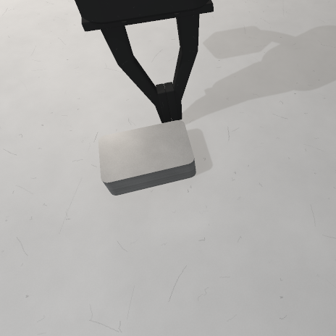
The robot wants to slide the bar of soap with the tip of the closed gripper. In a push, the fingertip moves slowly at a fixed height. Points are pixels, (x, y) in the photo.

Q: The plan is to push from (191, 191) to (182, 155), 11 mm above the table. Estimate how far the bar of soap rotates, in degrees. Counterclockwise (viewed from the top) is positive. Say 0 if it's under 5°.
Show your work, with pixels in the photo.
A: In the photo, it goes mostly up.
The center of mass is at (148, 156).
The push's line passes right of the center of mass.
Pushing up, right of the center of mass, turns it counterclockwise.
Answer: 23
